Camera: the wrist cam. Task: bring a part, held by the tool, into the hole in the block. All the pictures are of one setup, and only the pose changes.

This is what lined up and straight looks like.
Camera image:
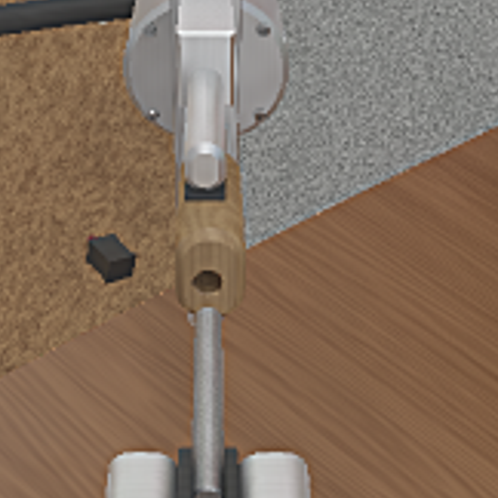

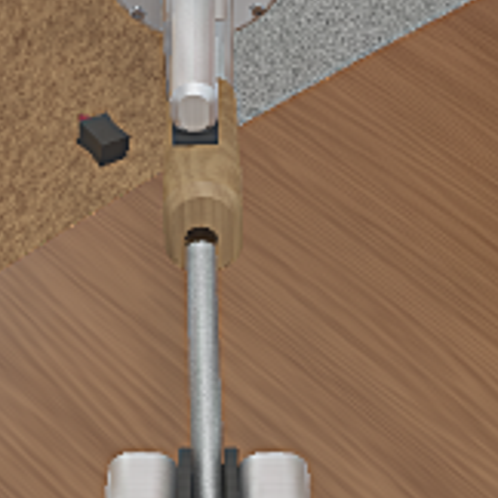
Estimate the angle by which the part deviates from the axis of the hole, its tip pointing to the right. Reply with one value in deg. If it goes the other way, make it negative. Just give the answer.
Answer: -1.1
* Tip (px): [200, 246]
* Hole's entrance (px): [200, 239]
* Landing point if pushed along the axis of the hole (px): [200, 229]

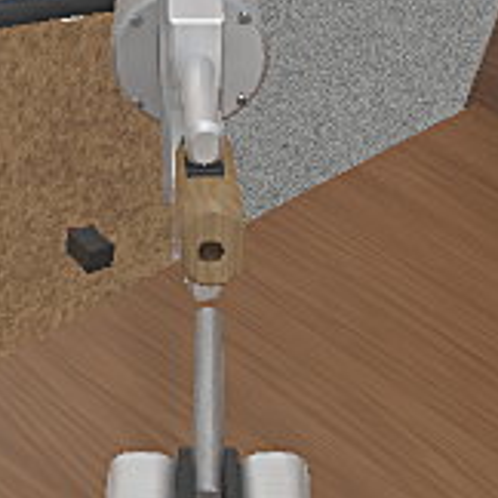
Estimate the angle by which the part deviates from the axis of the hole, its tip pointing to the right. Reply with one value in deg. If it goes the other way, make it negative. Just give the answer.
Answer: 3.0
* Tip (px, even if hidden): [208, 316]
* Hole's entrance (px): [210, 253]
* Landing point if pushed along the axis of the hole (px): [202, 249]

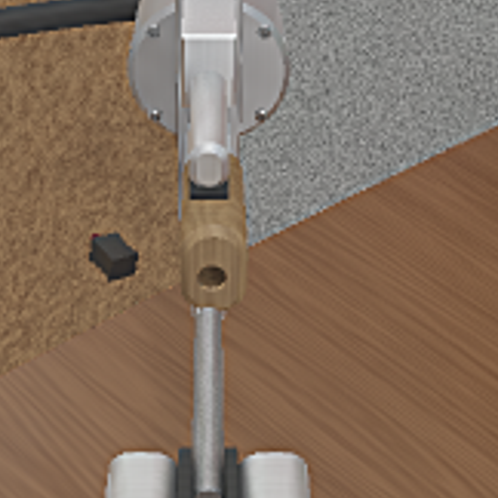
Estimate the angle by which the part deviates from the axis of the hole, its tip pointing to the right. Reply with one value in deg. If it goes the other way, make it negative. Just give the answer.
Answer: 0.0
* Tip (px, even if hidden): [208, 316]
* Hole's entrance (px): [211, 278]
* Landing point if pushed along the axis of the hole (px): [208, 267]

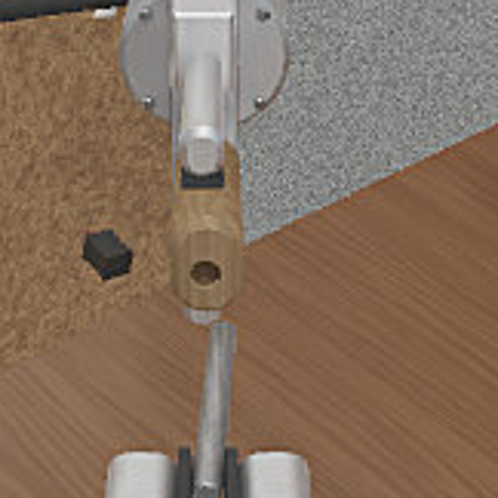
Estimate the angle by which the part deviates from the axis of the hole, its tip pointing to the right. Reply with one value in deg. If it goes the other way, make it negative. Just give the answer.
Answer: 3.8
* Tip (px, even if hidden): [222, 330]
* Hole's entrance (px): [205, 274]
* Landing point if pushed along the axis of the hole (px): [222, 316]

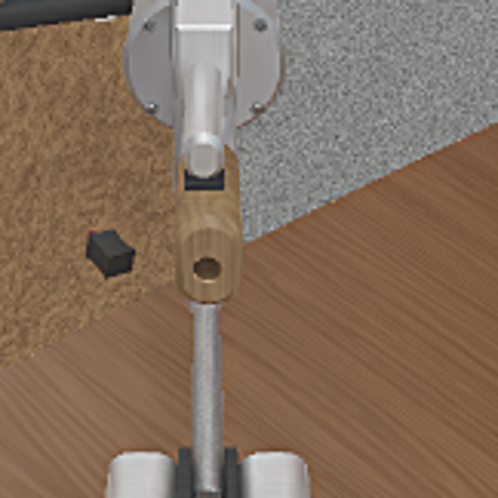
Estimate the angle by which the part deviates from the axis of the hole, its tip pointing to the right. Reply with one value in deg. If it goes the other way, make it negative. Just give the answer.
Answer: -0.2
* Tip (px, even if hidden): [206, 316]
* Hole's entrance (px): [206, 269]
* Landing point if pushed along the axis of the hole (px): [206, 269]

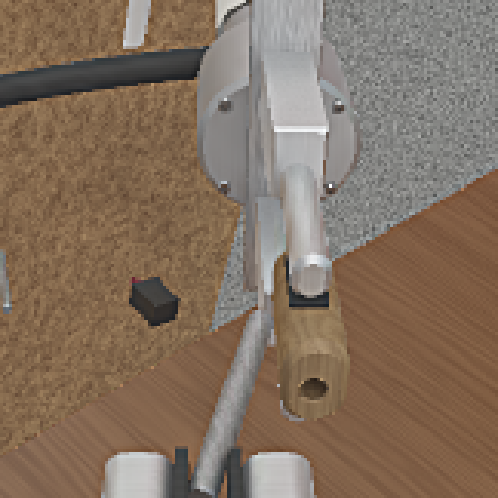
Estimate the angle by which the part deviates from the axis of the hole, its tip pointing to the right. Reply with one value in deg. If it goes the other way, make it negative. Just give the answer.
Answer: 13.8
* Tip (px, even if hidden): [261, 320]
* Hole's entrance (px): [313, 390]
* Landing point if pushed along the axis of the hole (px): [260, 311]
